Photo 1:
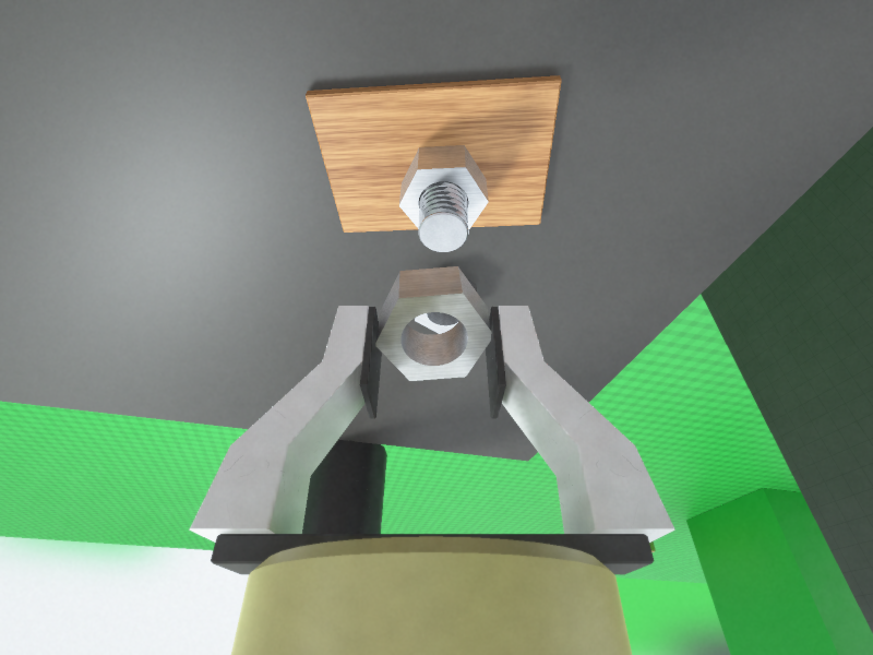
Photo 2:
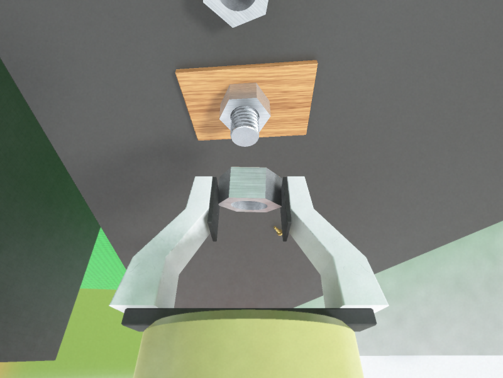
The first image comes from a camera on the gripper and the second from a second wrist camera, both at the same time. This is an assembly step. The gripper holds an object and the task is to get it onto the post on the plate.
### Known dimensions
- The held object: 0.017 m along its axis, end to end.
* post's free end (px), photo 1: (443, 234)
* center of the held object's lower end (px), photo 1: (432, 310)
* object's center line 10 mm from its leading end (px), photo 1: (433, 327)
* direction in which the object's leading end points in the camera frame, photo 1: [-0.04, -0.58, 0.82]
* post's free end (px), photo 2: (244, 137)
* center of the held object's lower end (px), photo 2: (250, 177)
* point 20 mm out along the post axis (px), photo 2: (244, 160)
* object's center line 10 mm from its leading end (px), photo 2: (249, 193)
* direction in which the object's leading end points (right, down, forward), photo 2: [0.04, -0.95, 0.30]
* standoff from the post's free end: 35.8 mm
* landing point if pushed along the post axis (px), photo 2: (250, 133)
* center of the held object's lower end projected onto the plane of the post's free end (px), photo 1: (434, 241)
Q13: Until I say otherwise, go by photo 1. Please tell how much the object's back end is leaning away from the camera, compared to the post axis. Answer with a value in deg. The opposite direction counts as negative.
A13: -15
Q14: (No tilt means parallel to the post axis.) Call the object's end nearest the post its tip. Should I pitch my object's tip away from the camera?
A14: No.
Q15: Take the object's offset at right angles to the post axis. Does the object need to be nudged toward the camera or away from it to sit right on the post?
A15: Toward it
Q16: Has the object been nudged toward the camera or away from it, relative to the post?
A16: Away from it
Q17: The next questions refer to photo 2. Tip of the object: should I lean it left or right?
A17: Left.
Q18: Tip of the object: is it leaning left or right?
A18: Right.
